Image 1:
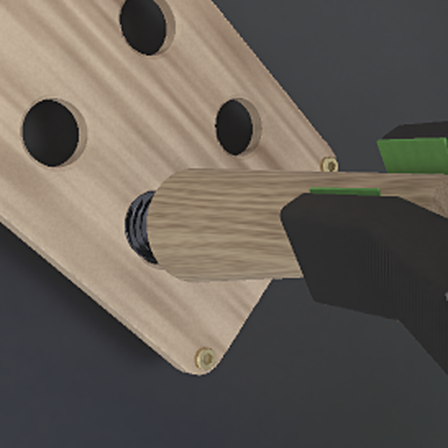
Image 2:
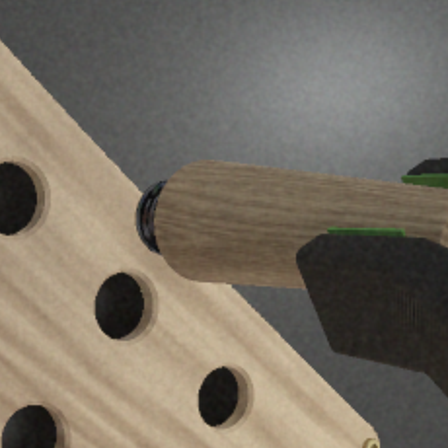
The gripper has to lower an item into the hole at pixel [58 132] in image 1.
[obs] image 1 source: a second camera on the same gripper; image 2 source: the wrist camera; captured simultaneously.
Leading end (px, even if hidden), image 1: [153, 225]
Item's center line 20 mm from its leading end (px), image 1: [209, 225]
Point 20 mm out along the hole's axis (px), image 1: [101, 130]
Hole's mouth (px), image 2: [126, 306]
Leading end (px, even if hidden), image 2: [165, 217]
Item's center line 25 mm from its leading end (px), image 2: [235, 223]
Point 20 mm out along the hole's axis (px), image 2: [172, 313]
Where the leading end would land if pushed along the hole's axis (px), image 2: [98, 217]
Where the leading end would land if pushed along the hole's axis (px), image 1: [87, 220]
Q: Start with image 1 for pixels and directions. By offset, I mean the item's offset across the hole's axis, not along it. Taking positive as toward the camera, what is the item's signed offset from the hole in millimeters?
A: -7.5 mm
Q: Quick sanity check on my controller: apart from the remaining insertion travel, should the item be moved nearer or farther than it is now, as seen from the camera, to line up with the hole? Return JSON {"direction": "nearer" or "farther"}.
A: {"direction": "nearer"}
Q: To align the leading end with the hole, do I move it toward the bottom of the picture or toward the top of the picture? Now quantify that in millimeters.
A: 21.1 mm up
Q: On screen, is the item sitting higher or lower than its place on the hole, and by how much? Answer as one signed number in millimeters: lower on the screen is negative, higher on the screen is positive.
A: -21.1 mm
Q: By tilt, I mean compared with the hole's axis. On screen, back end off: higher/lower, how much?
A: Higher, 3°
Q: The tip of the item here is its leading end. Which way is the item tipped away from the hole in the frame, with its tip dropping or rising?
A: dropping
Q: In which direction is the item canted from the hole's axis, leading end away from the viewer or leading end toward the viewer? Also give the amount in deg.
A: 1° toward
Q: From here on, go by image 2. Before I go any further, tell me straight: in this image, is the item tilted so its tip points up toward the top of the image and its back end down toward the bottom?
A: Yes
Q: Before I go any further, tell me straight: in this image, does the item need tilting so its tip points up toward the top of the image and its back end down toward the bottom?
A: No
